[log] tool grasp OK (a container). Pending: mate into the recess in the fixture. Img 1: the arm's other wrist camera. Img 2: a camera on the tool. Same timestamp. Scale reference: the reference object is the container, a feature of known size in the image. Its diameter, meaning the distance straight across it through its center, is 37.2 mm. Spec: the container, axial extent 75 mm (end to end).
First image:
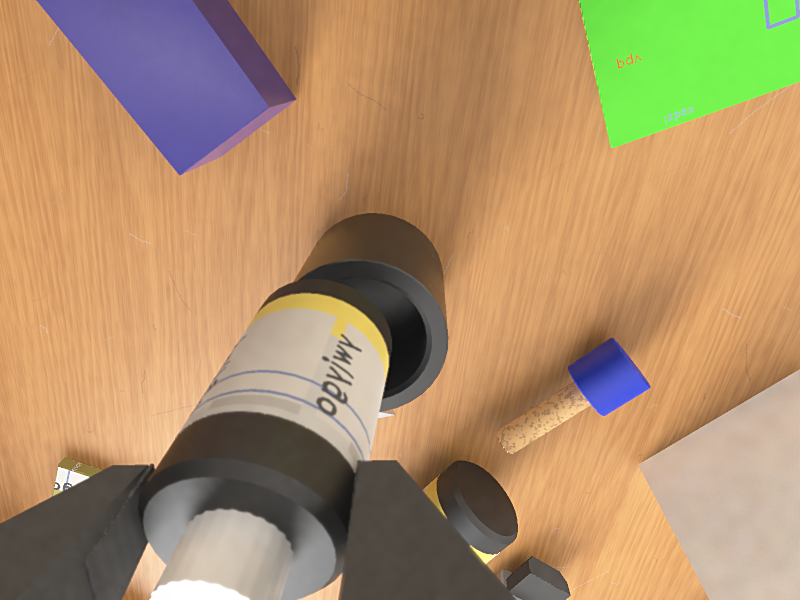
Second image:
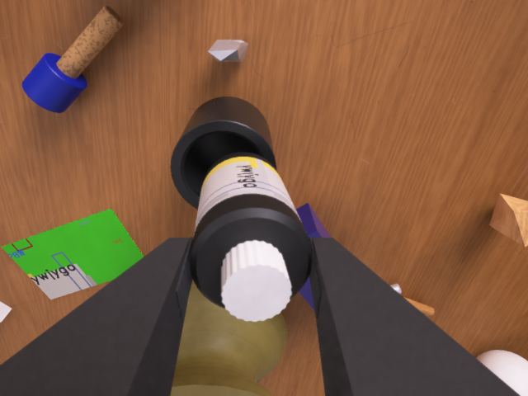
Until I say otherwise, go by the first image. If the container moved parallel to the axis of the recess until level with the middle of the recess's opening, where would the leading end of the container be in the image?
(329,323)
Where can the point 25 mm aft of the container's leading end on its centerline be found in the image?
(300,396)
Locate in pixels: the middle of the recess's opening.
(360,341)
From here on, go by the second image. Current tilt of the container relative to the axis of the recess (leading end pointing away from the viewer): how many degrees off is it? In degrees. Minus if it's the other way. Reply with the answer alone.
+6
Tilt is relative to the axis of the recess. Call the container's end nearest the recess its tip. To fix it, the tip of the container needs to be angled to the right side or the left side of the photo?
It needs to be angled to the right side.
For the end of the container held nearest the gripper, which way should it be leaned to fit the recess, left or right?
left
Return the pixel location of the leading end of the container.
(242,189)
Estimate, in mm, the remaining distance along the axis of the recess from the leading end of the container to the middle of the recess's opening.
7.1 mm
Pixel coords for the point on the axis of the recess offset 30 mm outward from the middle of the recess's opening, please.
(219,203)
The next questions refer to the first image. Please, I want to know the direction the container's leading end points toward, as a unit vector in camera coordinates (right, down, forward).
[0.10, -0.49, 0.86]
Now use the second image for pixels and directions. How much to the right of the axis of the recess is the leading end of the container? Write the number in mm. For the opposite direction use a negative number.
+9.2
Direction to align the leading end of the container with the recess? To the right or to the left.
left
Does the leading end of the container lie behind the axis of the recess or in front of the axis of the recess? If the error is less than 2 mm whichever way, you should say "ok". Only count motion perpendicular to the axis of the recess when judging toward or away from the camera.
behind
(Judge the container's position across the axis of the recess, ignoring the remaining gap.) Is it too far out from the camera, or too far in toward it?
Too far out from the camera, 4.7 mm.
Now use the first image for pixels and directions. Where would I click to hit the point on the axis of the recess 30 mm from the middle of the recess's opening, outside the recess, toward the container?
(346,402)
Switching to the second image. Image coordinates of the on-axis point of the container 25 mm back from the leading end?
(245,212)
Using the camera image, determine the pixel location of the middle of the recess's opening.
(224,172)
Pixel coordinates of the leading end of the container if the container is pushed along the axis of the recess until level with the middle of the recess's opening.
(242,182)
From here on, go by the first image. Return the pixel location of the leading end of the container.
(325,335)
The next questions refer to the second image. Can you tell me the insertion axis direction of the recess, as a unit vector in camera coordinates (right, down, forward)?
[-0.05, -0.48, 0.87]
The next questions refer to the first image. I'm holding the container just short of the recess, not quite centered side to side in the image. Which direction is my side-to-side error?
Leftward.
